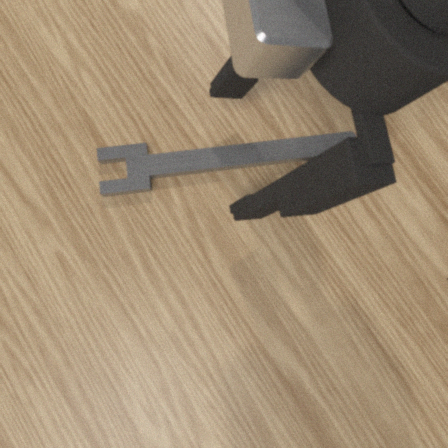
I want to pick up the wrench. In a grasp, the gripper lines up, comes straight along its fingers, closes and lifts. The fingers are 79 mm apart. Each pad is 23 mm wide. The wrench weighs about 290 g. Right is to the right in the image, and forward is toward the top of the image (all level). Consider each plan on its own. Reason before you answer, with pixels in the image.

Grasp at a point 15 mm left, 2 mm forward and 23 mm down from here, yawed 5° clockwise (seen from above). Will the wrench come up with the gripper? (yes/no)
Open fingertips: (210, 108) and (218, 207)
Their height above the table: 11 mm
Way in: clear.
The fingers overlap it by 5 mm from their tips.
Width at the pads: 16 mm
Once gripped, the pads press on it head-on.
Weight: about 290 g
Center of mass: (216, 159)
The pads can hold that.
Answer: yes

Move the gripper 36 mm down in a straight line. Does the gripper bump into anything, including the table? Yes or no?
Path of the gripper's tip: (235, 150) to (234, 165)
Height above the table: 33 mm to -3 mm
After 29 mm, a finger hits the table at (239, 114).
Answer: Yes

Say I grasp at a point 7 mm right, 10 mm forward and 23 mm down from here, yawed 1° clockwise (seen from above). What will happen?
Open fingertips: (235, 100) and (252, 198)
Their height above the table: 10 mm
Way in: clear.
The fingers overlap it by 5 mm from their tips.
Width at the pads: 16 mm
Once gripped, the pads press on it head-on.
Weight: about 290 g
Center of mass: (216, 159)
The pads can hold that.
Answer: It's held firmly, and lifts cleanly.

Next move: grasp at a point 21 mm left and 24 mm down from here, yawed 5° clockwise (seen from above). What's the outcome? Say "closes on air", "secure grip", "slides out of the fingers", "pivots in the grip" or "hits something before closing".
Open fingertips: (203, 112) and (211, 211)
Their height above the table: 9 mm
Way in: clear.
The fingers overlap it by 6 mm from their tips.
Width at the pads: 16 mm
Once gripped, the pads press on it head-on.
Weight: about 290 g
Center of mass: (216, 159)
The pads can hold that.
Answer: secure grip

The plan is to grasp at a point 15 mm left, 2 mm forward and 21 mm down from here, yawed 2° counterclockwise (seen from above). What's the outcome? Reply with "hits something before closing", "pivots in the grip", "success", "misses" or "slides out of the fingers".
Open fingertips: (205, 108) and (224, 206)
Their height above the table: 12 mm
Way in: clear.
The fingers overlap it by 3 mm from their tips.
Width at the pads: 16 mm
Once gripped, the pads press on it about 5° from head-on.
Weight: about 290 g
Center of mass: (216, 159)
The pads can hold that.
Answer: success
